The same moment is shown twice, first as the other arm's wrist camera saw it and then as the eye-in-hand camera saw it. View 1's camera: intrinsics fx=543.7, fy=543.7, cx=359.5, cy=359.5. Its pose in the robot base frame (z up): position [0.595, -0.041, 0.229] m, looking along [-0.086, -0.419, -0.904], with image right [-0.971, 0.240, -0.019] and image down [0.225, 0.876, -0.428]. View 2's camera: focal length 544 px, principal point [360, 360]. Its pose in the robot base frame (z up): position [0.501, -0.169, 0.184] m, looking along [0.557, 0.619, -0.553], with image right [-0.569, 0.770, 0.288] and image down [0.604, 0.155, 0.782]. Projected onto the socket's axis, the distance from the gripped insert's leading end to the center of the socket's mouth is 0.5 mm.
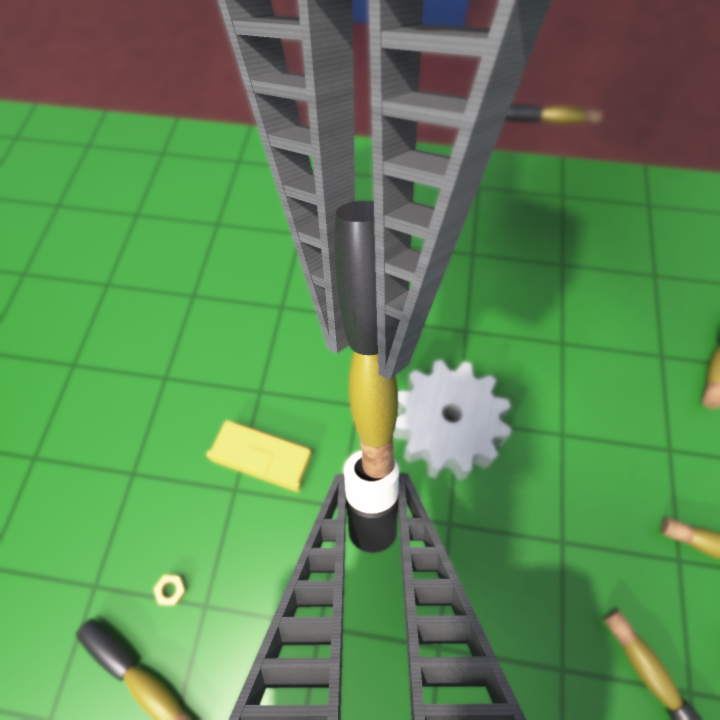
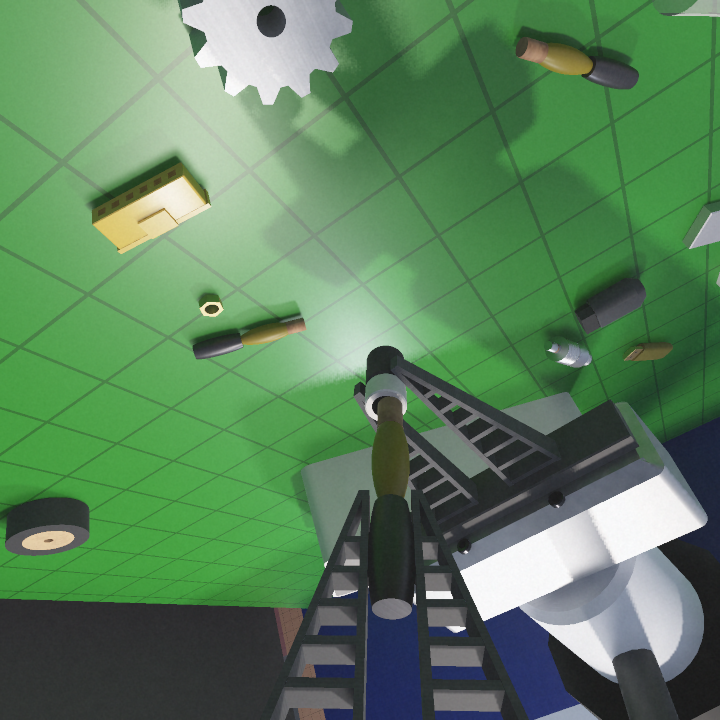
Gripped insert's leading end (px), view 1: [378, 466]
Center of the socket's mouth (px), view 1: [371, 467]
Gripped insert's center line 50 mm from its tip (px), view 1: [364, 256]
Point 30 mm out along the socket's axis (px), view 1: [369, 355]
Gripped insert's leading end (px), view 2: [390, 405]
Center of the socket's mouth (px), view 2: [385, 406]
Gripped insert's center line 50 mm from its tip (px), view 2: [391, 573]
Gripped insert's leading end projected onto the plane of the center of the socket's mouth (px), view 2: [389, 404]
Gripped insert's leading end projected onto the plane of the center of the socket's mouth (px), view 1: [378, 467]

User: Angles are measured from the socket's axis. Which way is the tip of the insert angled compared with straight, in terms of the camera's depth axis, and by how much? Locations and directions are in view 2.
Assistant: Toward the camera, 3°

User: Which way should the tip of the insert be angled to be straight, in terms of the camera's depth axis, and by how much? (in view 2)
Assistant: Away from the camera, 3°

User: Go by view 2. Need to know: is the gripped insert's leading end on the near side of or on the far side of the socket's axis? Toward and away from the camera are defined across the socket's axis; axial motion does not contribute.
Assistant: Near side

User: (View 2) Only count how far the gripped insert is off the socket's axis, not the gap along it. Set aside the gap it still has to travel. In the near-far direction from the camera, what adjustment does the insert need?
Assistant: Move it farther from the camera.
